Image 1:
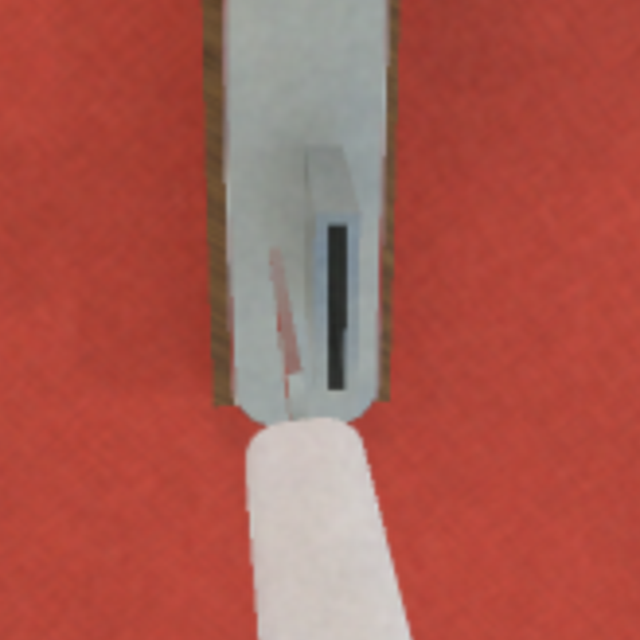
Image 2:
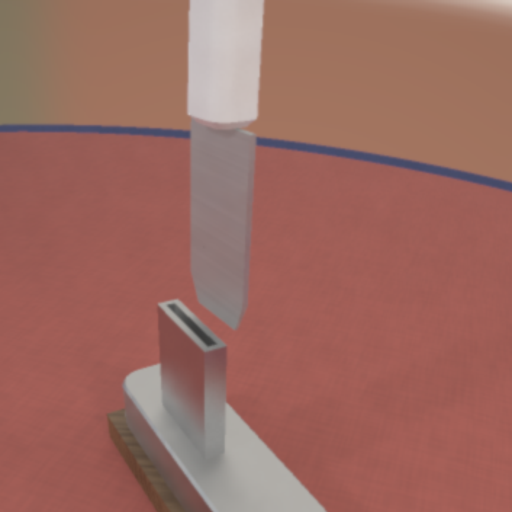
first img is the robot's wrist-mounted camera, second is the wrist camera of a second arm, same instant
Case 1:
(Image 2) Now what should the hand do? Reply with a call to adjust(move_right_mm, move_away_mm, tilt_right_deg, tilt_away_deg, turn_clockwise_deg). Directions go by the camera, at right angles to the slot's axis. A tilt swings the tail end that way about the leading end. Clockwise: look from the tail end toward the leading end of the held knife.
adjust(-6.9, -3.4, 0, 3, 5)

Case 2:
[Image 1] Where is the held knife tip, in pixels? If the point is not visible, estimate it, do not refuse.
(280, 310)

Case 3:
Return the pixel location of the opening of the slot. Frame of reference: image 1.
(337, 309)

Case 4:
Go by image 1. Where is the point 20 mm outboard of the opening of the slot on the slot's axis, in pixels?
(347, 370)

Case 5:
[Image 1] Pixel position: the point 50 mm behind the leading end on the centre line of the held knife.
(307, 478)

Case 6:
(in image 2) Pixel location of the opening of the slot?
(190, 323)

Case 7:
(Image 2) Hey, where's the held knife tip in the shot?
(217, 315)

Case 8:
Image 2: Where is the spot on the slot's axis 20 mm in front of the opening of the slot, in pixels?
(189, 249)

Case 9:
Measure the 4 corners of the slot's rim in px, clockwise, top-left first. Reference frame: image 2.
(165, 305), (174, 302), (217, 344), (207, 346)

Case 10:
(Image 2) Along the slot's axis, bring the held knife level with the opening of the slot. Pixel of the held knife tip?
(217, 317)

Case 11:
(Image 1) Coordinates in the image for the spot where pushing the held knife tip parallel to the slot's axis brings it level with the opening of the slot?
(280, 309)

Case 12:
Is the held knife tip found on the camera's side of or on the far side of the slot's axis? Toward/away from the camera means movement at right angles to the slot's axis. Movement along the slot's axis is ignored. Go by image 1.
Camera's side

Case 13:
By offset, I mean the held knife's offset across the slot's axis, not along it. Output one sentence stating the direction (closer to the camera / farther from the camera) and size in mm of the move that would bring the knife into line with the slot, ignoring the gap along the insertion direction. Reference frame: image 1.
Move it 1.0 mm farther from the camera.
